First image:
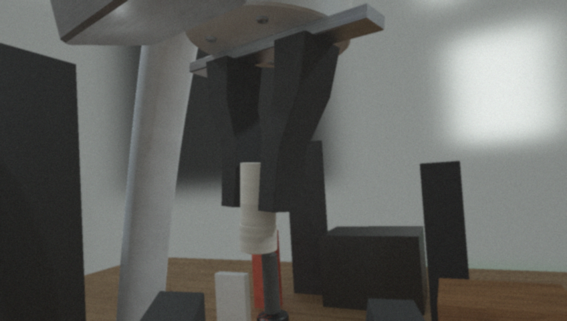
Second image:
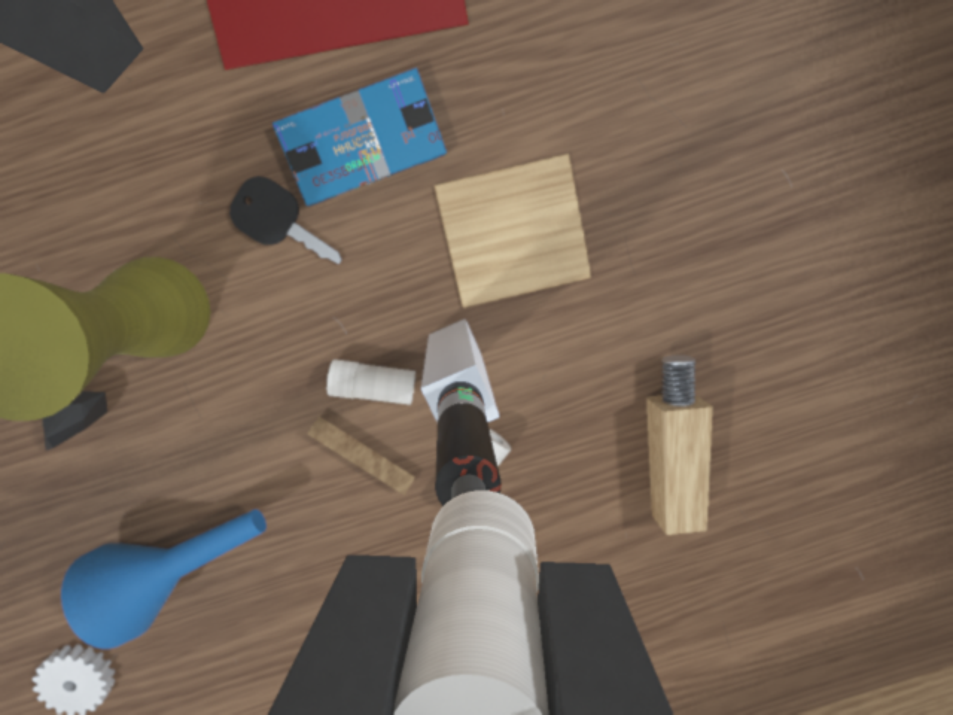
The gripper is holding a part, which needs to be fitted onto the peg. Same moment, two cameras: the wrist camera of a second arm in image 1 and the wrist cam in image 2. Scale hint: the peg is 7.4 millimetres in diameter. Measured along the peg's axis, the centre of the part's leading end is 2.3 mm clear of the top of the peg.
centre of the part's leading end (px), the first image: [258, 249]
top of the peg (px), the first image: [268, 252]
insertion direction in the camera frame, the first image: [0.06, 1.00, -0.04]
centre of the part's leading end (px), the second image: [482, 537]
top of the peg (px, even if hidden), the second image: [475, 561]
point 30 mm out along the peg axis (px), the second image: [488, 702]
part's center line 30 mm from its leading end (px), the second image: [473, 673]
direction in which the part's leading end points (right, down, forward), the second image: [0.04, -0.21, 0.98]
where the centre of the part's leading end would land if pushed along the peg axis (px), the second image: [481, 530]
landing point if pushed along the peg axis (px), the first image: [258, 254]
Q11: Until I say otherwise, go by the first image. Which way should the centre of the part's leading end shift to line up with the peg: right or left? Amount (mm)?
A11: right, 4.9 mm
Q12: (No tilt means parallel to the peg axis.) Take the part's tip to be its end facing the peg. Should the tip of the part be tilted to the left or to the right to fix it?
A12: The tip should be tilted to the right.
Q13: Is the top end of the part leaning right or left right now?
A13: Right
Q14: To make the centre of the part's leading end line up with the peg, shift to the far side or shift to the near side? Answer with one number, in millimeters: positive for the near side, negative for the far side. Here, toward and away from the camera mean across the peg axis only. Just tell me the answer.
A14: -3.2
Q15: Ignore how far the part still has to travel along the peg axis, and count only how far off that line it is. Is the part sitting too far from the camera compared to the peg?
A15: No
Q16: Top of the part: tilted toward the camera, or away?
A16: Toward
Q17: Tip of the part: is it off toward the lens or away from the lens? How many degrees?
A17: Away from the lens, 4.6°
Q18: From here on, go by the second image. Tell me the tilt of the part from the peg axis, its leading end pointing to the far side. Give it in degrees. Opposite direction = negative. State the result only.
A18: +1.3
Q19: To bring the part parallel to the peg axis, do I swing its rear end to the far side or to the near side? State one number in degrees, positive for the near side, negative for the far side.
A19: -1.3
